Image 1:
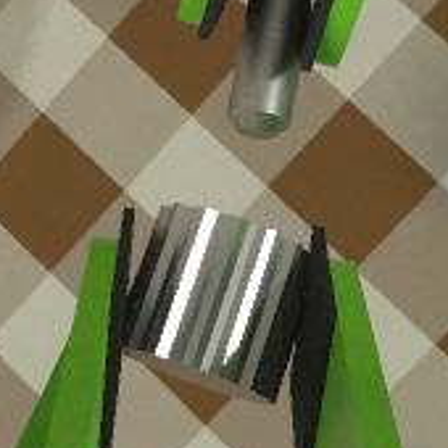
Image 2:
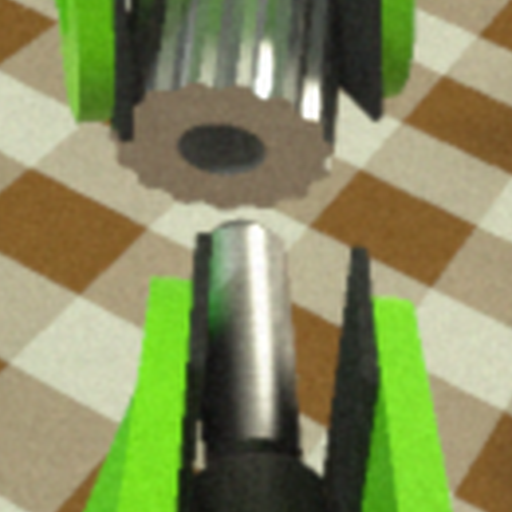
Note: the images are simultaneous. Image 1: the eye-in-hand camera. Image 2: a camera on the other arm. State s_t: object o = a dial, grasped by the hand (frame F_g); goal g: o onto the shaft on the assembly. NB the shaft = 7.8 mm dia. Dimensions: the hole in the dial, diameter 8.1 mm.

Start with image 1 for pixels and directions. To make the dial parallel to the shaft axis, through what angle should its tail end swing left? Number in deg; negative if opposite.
-8
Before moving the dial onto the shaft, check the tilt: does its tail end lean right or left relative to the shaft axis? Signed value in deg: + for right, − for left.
-8
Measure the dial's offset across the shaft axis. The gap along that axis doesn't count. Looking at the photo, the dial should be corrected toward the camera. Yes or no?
Yes
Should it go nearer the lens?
Yes
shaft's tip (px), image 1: (255, 133)
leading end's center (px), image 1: (239, 236)
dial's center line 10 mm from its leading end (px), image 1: (212, 314)
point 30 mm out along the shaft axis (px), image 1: (209, 383)
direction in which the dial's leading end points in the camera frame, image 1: [0.34, -0.90, 0.27]
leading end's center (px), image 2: (221, 149)
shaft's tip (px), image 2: (238, 233)
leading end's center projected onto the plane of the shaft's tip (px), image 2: (228, 262)
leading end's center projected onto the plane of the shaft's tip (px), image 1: (256, 144)
